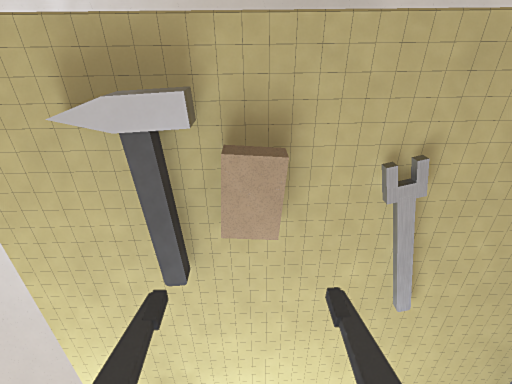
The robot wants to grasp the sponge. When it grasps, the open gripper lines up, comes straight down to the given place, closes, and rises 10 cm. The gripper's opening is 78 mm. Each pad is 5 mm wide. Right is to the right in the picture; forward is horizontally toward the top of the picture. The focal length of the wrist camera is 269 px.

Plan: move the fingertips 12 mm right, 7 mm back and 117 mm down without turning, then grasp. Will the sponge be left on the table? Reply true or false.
true

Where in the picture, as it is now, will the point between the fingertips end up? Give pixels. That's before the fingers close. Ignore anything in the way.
(261, 192)

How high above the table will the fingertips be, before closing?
41 mm

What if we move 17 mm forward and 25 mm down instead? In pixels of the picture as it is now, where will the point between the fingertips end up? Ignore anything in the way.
(247, 234)

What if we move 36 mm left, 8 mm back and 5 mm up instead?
(174, 314)

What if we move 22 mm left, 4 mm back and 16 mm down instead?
(207, 276)

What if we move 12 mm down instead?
(247, 275)

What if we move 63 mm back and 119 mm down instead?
(248, 241)

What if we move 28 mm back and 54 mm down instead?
(248, 260)

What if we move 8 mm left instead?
(230, 293)

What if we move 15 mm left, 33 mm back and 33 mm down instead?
(225, 289)
